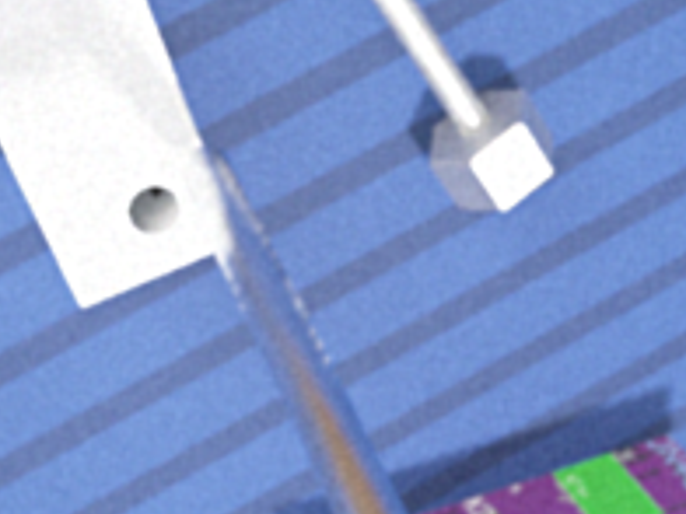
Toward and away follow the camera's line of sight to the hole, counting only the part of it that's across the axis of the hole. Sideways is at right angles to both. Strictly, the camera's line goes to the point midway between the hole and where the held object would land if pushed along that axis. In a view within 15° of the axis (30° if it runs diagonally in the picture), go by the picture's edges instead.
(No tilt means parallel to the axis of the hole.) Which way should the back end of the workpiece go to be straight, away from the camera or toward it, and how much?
Toward the camera, 10 degrees.
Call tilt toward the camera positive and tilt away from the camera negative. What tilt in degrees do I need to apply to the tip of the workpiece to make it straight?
-10°
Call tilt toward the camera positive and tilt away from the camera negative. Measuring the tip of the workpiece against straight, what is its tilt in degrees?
+10°
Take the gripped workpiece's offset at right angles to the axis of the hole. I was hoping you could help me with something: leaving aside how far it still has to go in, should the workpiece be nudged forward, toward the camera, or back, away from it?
back
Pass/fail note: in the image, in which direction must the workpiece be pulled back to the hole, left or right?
Left
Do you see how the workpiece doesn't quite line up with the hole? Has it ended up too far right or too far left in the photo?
It's ended up too far right.
